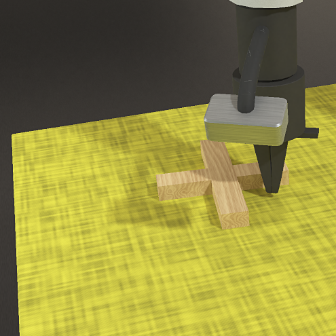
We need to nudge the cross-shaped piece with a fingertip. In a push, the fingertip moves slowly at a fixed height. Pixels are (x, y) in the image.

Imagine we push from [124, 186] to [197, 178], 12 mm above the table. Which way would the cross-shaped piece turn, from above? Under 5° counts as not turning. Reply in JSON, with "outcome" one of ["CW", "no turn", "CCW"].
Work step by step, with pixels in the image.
In the image, it goes mostly right.
The center of mass is at [222, 179].
The push's line passes through the center of mass.
Pushing right, through the center of mass, slides it with almost no turn.
Answer: {"outcome": "no turn"}
